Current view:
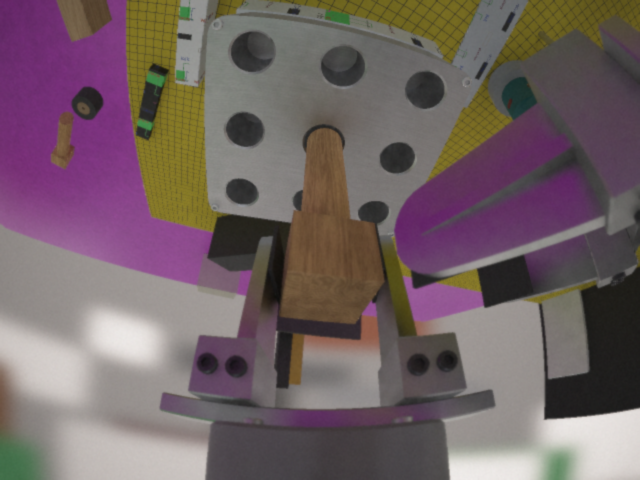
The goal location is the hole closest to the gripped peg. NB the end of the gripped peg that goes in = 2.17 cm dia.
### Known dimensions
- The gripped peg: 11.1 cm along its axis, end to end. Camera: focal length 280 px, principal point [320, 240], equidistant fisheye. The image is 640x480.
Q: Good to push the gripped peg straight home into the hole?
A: Yes. It's lined up and straight, so guide it straight in.

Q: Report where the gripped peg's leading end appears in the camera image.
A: [324, 143]

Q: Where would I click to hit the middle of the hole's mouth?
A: [323, 143]

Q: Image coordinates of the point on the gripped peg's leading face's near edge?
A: [324, 128]

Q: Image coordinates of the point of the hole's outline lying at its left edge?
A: [304, 143]

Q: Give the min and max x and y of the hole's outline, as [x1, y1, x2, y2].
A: [304, 126, 342, 159]

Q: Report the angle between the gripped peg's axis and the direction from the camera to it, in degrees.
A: 28

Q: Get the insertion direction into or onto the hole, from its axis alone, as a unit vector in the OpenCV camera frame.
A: [0.00, -0.74, 0.68]

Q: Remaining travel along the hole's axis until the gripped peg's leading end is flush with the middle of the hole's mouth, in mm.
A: 0 mm

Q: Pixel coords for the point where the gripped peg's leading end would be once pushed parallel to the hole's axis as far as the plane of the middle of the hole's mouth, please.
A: [324, 143]

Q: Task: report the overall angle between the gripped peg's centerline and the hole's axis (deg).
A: 0
